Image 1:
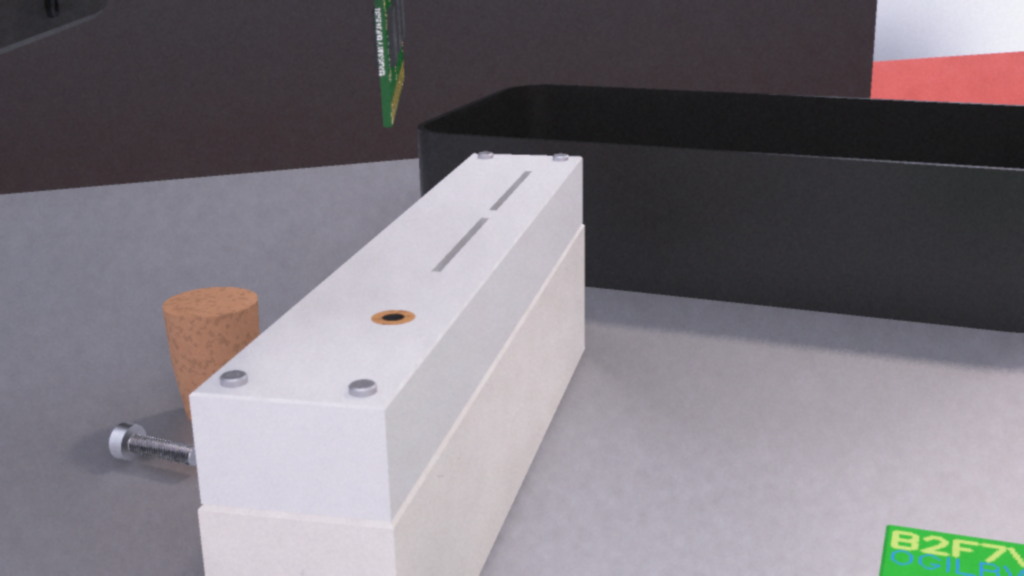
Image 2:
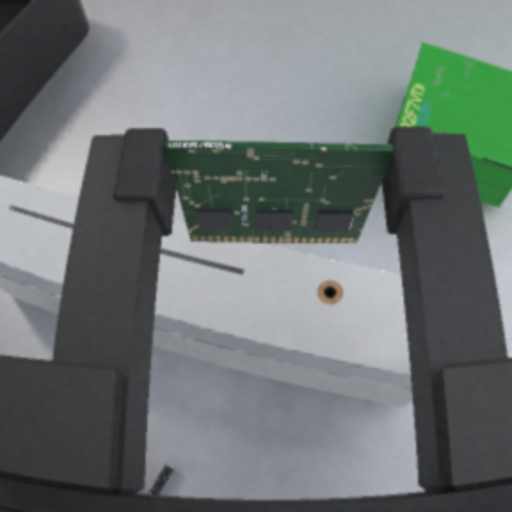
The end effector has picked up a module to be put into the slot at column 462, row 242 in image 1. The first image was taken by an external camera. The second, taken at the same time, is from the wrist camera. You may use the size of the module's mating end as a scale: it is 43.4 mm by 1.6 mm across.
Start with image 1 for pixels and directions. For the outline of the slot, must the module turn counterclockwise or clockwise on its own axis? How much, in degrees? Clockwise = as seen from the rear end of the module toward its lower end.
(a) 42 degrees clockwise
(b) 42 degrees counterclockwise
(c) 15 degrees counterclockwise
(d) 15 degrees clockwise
d
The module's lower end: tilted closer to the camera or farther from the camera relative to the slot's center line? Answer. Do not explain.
Farther
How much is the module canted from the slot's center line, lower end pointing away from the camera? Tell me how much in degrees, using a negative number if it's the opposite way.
3
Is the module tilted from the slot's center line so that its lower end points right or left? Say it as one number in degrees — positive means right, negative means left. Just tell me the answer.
1
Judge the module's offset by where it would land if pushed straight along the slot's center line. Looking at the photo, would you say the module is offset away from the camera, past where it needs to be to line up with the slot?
No
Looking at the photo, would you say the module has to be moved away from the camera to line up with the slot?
Yes
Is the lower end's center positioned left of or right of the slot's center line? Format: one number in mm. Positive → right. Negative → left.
-12.9
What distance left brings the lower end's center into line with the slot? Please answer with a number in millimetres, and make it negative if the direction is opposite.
-12.9
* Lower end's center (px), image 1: (394, 101)
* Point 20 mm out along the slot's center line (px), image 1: (459, 157)
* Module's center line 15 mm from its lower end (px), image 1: (389, 23)
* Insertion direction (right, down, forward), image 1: [0.02, 0.95, 0.32]
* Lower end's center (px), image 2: (274, 240)
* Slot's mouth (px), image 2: (181, 256)
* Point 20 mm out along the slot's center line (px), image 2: (170, 231)
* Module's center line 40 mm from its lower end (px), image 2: (279, 158)
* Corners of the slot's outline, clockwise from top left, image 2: (124, 238), (244, 269), (242, 275), (122, 243)
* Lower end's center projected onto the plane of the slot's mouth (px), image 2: (276, 289)
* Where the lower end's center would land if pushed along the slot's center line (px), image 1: (404, 288)
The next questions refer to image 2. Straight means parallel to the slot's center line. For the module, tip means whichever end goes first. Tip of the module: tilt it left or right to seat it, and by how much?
Right by 2°
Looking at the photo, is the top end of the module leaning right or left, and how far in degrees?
Right, 2°
